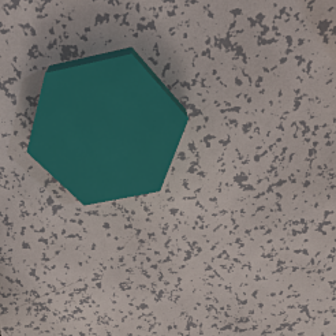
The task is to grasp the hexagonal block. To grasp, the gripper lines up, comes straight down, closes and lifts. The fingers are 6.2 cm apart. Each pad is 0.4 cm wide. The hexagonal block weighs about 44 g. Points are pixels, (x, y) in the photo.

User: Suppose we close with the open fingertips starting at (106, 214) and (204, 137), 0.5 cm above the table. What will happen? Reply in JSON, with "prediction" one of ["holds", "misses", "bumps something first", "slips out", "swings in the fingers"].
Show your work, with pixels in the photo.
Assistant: Way in: clear.
The fingers overlap it by 0.9 cm from their tips.
They meet a corner or a slope.
That's too steep for friction to hold.
Answer: {"prediction": "slips out"}
